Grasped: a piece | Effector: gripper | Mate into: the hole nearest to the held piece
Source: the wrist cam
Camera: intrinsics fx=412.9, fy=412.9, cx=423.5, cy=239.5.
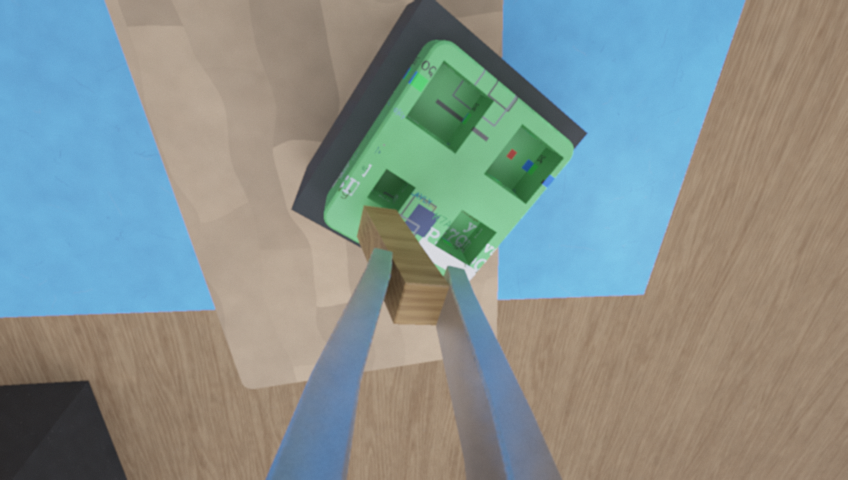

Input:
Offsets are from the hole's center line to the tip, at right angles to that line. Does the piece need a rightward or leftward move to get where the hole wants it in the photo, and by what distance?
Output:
Rightward, 13 mm
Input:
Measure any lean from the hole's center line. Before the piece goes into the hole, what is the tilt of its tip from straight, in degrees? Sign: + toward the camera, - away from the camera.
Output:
+1.6°
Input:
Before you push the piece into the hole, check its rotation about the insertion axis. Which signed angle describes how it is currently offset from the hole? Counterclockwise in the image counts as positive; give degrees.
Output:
+20.2°
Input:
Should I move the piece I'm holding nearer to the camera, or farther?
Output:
I should move it nearer.
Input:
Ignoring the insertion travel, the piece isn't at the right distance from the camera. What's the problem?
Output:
It's too far from the camera.
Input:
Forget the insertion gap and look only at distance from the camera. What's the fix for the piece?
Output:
Move it toward the camera.
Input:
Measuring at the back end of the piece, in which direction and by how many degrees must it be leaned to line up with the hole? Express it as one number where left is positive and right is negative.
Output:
+9.8°
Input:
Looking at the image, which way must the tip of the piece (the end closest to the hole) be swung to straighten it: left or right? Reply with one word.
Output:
right
